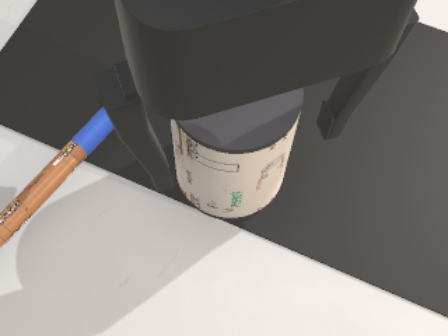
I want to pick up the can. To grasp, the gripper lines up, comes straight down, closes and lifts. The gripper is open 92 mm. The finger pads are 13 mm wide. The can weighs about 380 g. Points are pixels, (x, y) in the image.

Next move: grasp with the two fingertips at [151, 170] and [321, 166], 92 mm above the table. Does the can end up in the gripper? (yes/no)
no
